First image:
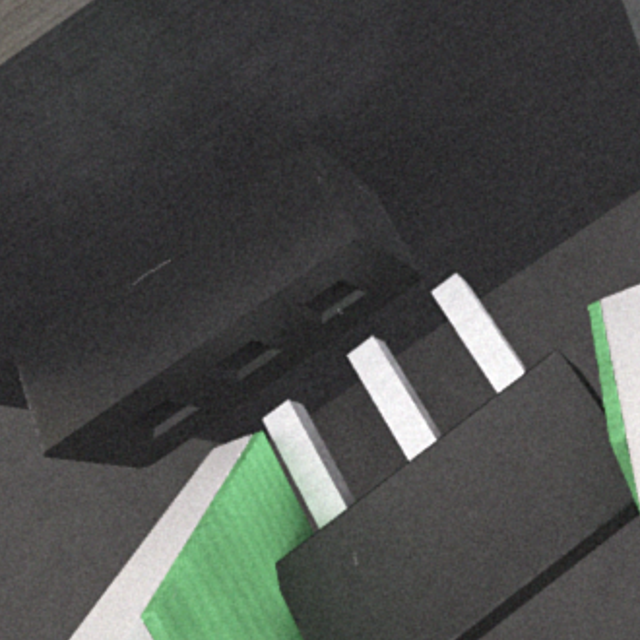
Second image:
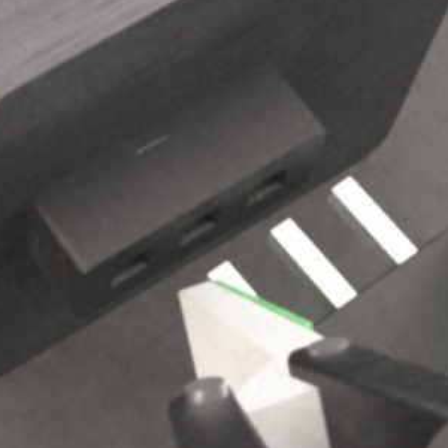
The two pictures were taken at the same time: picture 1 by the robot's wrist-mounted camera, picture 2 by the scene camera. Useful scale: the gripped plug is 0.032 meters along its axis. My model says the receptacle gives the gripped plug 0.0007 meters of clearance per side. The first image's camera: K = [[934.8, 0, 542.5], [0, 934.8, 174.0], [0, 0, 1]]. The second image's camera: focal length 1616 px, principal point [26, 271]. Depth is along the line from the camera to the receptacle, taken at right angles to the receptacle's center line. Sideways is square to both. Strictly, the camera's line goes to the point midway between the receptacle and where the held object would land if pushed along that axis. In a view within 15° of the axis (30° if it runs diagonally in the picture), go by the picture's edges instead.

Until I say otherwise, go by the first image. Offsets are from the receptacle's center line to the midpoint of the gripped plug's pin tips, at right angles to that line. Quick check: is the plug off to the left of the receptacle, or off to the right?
It's off to the right.
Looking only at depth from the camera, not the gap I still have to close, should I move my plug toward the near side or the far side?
Toward the near side.
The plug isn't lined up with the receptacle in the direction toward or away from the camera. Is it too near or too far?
Too far
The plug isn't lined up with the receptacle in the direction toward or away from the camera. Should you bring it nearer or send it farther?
Nearer
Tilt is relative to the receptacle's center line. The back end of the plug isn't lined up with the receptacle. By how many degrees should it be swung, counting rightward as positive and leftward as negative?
-4°
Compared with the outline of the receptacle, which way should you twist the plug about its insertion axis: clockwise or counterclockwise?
Twist it counterclockwise.
